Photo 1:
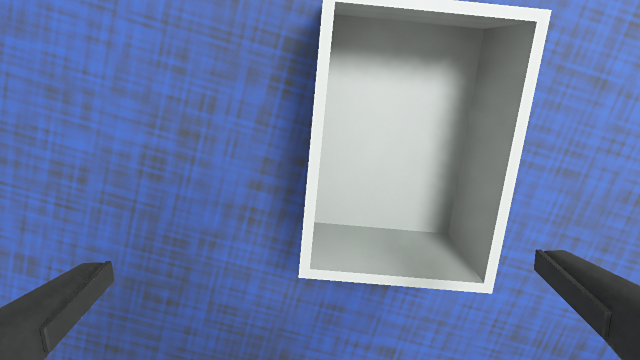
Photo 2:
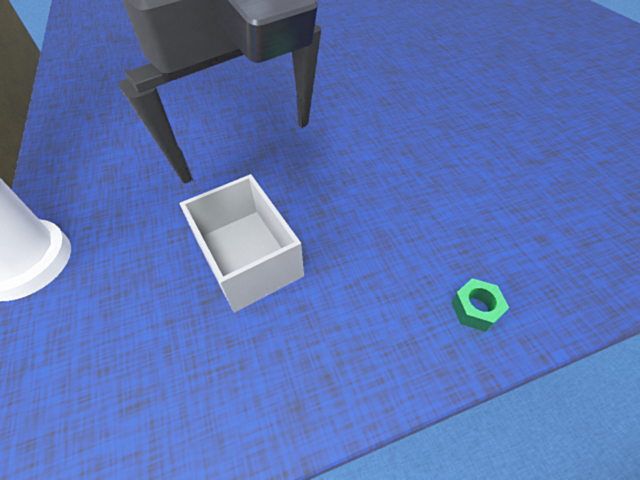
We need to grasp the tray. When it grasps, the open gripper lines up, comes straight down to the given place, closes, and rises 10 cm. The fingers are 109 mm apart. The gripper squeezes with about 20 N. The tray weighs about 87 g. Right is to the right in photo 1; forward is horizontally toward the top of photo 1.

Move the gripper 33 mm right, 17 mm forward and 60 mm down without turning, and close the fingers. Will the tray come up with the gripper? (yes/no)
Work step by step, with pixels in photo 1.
Open fingertips: (265, 155) and (557, 147)
Their height above the table: 49 mm
Way in: clear.
The fingers overlap it by 6 mm from their tips.
Width at the pads: 77 mm
Once gripped, the pads press on it about 5° from head-on.
Weight: about 87 g
Center of mass: (400, 137), 3 mm horizontally from the middle of where it's gripped
The pads can hold that.
Answer: yes
